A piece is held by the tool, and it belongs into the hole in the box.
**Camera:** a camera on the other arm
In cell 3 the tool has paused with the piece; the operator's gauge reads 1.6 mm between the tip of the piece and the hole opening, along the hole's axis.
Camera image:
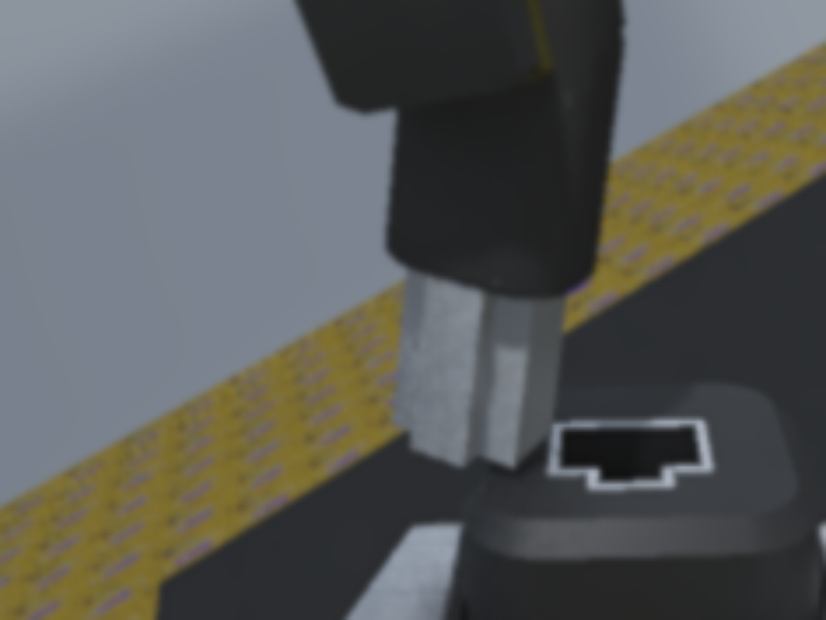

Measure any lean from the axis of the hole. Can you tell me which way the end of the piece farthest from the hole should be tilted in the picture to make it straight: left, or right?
Left
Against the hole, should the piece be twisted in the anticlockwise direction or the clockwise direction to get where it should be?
anticlockwise
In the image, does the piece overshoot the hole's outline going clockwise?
Yes.
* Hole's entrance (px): [629, 446]
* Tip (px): [472, 430]
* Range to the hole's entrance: 9.3 cm
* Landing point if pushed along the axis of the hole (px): [472, 448]
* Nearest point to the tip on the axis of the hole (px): [629, 428]
